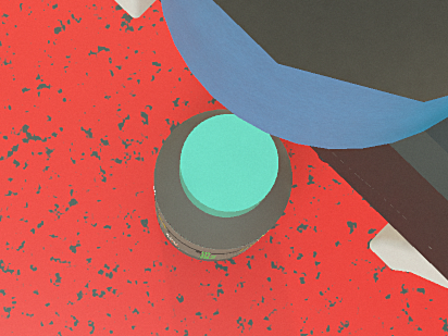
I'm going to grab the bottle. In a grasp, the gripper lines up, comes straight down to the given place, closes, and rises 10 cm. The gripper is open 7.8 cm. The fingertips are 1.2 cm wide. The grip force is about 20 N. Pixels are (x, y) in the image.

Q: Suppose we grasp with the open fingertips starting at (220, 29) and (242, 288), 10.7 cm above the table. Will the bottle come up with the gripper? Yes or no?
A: Yes
